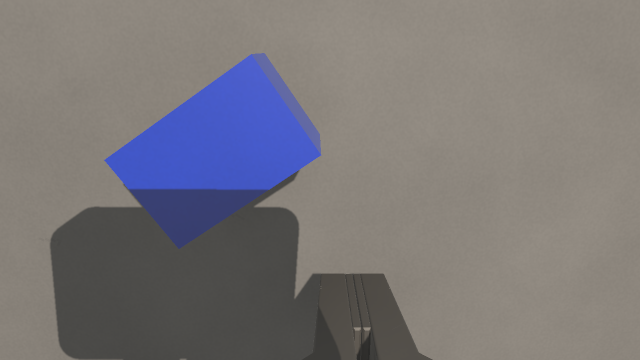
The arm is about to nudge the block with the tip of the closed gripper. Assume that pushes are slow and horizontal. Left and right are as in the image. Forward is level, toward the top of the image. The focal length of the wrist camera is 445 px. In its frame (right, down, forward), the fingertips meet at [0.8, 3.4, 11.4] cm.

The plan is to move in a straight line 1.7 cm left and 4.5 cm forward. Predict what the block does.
It slides, and turns counterclockwise by about 45° (seen from above).
